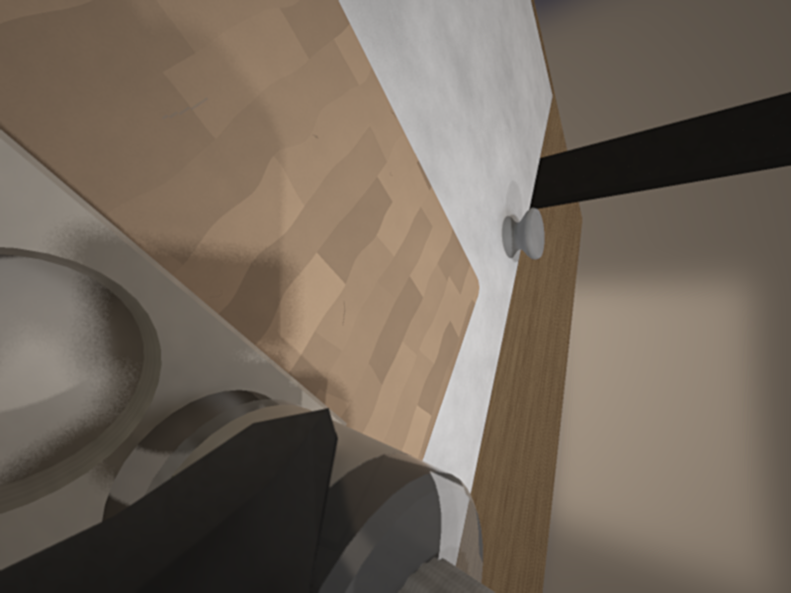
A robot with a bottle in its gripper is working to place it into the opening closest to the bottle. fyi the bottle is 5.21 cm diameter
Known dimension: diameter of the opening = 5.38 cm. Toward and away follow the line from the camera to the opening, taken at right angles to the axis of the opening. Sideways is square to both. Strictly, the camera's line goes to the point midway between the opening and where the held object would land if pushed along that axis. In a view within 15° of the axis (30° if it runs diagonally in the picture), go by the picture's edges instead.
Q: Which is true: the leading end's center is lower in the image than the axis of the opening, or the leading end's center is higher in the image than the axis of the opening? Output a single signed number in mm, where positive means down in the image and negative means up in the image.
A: -1.8

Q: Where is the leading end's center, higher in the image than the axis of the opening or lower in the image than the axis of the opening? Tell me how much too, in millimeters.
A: higher, 1.8 mm
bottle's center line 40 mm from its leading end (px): (335, 577)

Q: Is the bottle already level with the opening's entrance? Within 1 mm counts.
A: no

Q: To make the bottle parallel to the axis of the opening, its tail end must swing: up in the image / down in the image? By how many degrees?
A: up, 4°

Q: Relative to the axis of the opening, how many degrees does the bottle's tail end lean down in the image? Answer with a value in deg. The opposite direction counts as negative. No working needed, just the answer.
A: 4
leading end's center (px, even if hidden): (246, 491)

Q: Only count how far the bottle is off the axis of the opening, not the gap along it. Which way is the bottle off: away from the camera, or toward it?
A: away

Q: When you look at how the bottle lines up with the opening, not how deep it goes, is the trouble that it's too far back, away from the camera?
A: Yes
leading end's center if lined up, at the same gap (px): (240, 497)
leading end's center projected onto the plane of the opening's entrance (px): (226, 476)
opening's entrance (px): (219, 481)
